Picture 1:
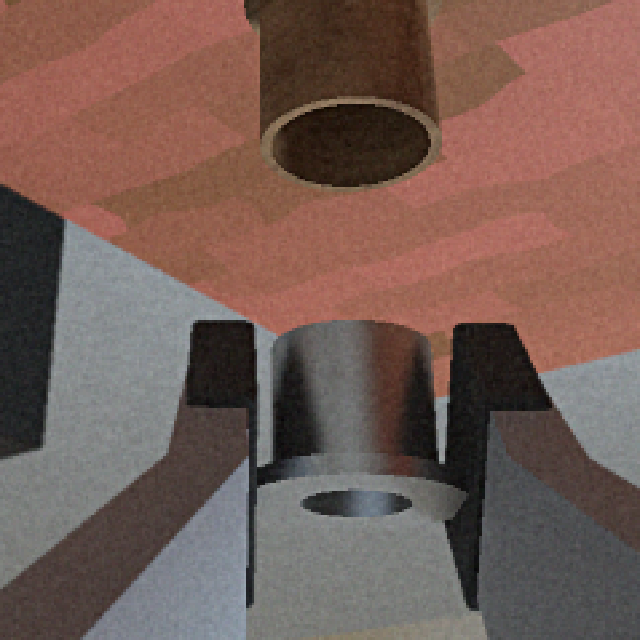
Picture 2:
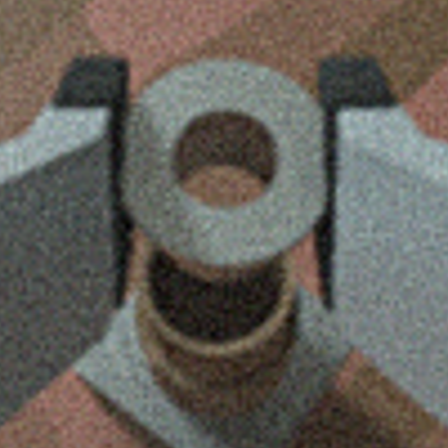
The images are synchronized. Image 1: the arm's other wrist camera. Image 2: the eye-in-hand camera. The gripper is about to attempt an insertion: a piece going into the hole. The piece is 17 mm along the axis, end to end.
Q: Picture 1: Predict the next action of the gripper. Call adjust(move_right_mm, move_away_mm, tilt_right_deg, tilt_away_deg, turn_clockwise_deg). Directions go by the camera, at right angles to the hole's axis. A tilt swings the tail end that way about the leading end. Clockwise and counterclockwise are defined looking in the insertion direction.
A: adjust(1.2, -1.7, 1, -2, 0)
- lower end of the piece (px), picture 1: (351, 348)
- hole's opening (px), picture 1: (350, 147)
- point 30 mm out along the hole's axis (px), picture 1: (364, 382)
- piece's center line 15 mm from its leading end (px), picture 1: (355, 486)
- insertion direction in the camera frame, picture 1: [0.01, -0.81, 0.59]
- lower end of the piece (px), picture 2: (223, 210)
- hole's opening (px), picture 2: (216, 276)
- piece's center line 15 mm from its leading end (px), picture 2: (225, 164)
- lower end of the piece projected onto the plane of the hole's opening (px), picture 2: (223, 264)
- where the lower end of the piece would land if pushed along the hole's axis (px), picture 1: (341, 154)
